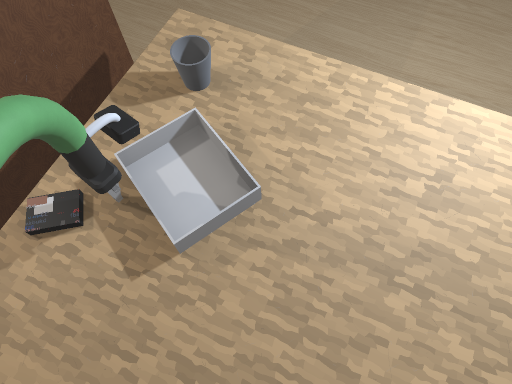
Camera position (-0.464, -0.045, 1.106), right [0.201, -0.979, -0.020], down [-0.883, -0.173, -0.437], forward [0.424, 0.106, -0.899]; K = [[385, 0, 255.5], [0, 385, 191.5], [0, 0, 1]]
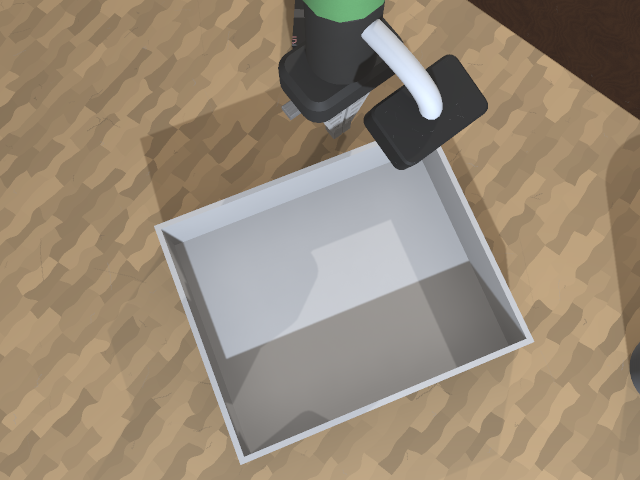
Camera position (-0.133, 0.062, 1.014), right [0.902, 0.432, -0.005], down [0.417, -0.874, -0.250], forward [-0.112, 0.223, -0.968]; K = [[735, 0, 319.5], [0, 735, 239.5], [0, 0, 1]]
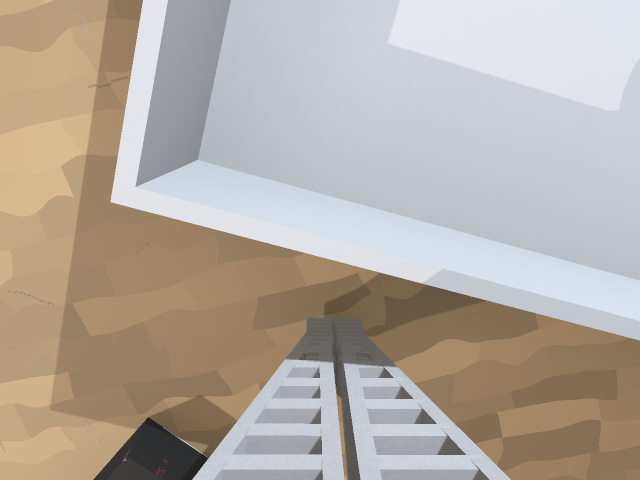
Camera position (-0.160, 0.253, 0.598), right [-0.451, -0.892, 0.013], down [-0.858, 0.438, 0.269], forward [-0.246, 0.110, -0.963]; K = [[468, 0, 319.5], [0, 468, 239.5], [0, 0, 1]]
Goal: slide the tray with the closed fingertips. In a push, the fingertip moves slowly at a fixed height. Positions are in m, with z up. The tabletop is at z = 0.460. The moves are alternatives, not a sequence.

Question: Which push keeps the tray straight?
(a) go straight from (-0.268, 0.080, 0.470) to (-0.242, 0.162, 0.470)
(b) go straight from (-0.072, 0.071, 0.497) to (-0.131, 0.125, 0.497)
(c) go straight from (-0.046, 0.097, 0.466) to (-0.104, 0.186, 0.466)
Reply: (b)

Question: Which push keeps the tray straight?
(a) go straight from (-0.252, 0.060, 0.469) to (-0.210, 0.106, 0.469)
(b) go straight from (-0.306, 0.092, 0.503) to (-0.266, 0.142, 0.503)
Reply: (a)

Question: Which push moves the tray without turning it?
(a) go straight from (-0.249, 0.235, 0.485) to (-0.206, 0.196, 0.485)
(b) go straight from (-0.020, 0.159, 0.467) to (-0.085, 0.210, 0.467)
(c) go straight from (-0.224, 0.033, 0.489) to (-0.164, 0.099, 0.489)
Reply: (a)

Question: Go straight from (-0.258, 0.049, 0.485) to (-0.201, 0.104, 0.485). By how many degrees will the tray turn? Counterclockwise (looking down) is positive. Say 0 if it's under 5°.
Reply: 0

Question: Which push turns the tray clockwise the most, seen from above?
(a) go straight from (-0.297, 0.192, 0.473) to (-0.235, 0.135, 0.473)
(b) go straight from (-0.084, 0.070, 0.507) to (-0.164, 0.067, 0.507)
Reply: (b)
